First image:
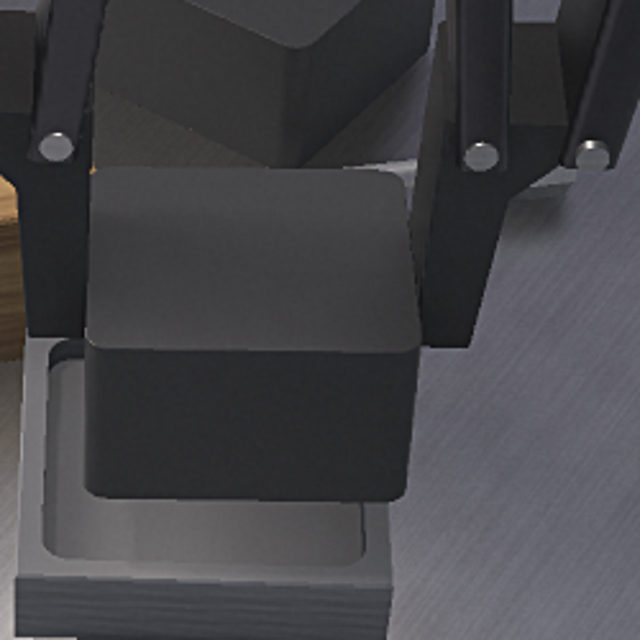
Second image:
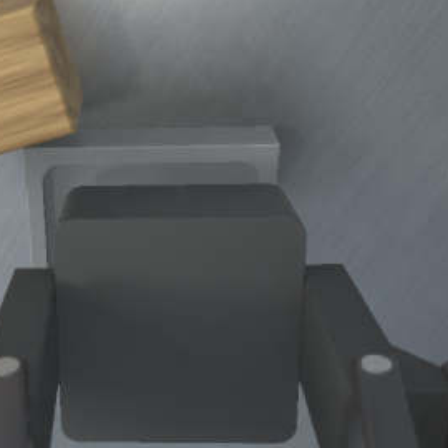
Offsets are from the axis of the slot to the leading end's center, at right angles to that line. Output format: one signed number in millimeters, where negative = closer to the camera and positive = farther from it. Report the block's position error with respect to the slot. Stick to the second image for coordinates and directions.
1.6
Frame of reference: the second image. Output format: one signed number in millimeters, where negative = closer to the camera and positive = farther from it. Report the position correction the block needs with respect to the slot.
-1.6
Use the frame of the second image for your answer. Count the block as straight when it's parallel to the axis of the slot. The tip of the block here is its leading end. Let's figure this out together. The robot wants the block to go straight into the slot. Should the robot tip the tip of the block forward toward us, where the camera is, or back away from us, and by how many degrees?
Forward toward us, 7.4 degrees.
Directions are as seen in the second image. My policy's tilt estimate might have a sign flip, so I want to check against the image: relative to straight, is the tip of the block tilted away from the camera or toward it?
The tip is tilted away from the camera.
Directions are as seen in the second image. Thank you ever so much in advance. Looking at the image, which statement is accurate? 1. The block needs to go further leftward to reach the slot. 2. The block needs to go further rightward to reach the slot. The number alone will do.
1
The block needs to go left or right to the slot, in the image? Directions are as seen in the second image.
Left
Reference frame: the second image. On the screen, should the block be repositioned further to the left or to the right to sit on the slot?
It should be repositioned further to the left.
